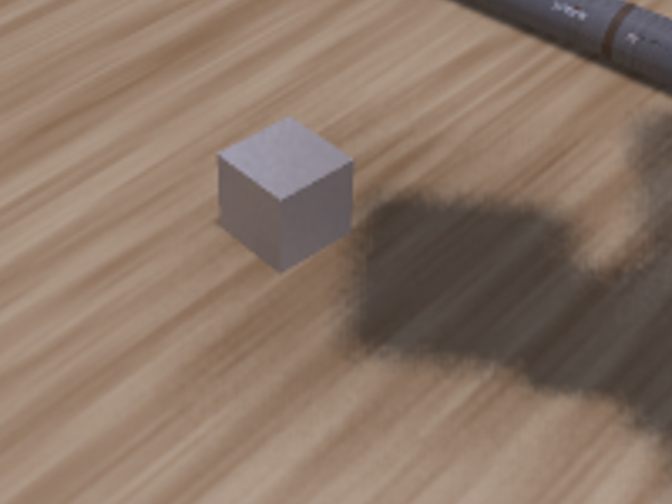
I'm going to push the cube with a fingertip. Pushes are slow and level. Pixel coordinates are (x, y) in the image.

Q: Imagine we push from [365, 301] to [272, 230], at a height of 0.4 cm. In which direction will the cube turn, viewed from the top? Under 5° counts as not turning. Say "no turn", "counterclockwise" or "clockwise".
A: clockwise
